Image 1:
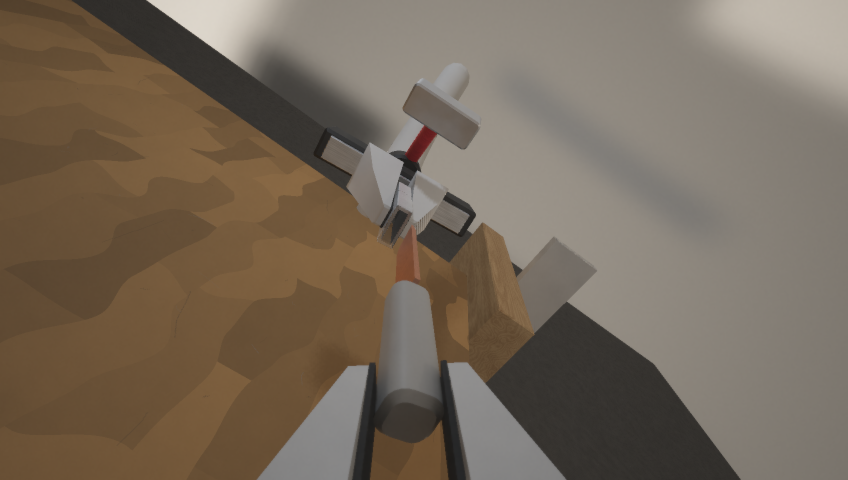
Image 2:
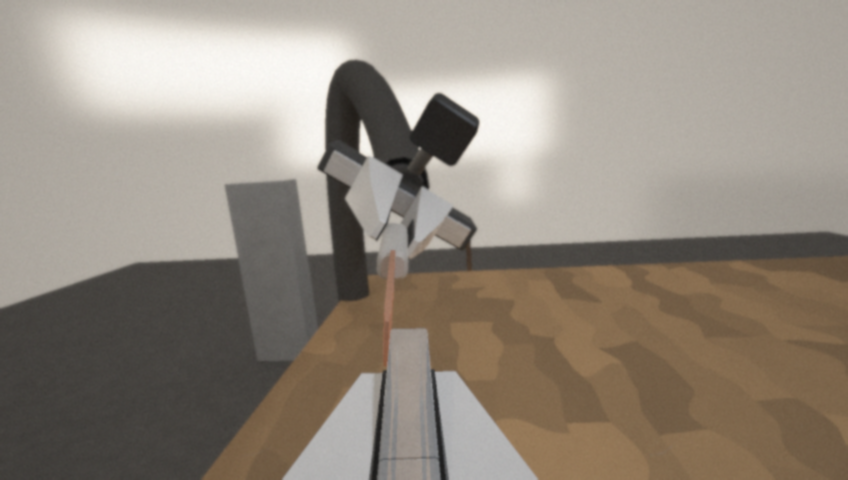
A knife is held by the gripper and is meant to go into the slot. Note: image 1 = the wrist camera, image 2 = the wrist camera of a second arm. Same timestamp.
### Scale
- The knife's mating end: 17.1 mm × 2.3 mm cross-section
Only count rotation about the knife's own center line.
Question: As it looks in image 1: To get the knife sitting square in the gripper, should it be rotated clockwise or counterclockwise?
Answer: Counterclockwise

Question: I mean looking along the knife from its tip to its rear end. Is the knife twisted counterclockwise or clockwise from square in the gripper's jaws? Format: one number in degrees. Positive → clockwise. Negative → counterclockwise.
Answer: -27

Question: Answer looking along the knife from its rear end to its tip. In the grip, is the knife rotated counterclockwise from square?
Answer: No
